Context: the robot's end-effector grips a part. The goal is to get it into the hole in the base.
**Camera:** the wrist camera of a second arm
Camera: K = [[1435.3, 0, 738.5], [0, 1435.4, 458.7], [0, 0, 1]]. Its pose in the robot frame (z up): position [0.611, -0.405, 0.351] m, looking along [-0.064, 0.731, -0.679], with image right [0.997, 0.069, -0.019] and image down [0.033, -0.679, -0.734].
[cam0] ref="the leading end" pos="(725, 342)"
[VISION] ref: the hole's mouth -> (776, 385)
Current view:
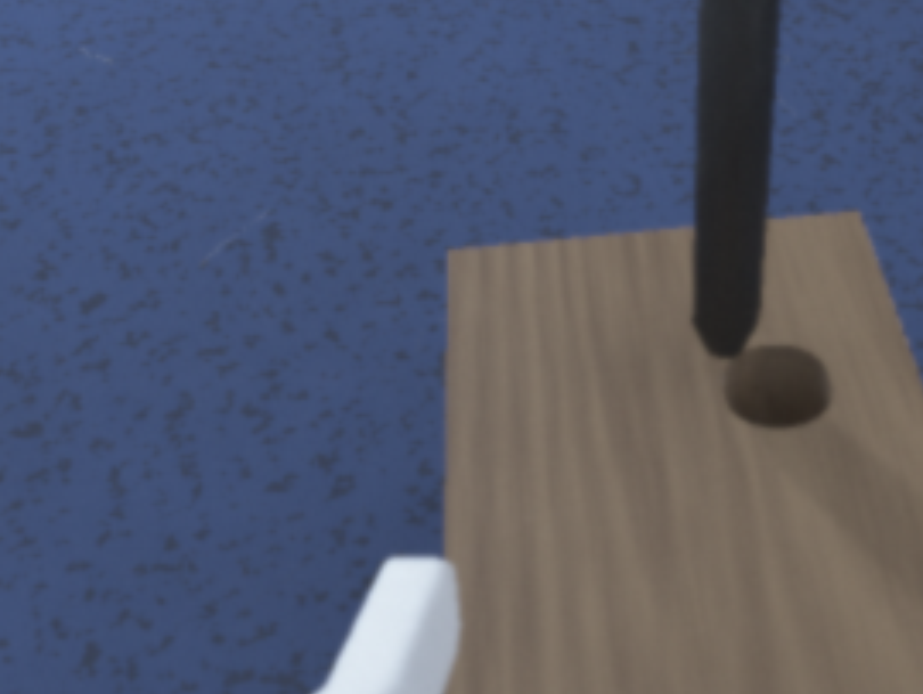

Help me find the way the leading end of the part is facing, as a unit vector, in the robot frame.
[-0.06, 0.01, -1.00]
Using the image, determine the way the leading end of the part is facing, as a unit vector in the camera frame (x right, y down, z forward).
[-0.04, 0.72, 0.69]
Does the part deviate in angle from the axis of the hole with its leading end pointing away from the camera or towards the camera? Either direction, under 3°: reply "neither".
neither
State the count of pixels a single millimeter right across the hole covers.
9.1
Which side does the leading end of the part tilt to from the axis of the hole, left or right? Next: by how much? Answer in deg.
Left, 3°
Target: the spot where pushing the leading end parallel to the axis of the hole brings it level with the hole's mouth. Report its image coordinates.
(726, 372)
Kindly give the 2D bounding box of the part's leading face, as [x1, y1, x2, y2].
[704, 325, 746, 359]
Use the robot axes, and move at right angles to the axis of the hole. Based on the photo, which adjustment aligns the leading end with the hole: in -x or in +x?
+x
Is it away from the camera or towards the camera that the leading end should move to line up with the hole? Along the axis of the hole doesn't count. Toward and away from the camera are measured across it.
Towards
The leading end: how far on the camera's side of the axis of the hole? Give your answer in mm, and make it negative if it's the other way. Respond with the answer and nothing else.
-2
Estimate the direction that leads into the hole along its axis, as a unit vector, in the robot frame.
[0.00, 0.00, -1.00]
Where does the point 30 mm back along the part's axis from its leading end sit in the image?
(736, 94)
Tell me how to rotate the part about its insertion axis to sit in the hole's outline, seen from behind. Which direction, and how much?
Counterclockwise, 17 degrees
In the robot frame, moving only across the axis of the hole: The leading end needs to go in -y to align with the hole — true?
Yes
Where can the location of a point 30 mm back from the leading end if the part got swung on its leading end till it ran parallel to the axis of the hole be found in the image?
(717, 91)
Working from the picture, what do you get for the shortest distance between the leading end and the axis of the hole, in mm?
6 mm
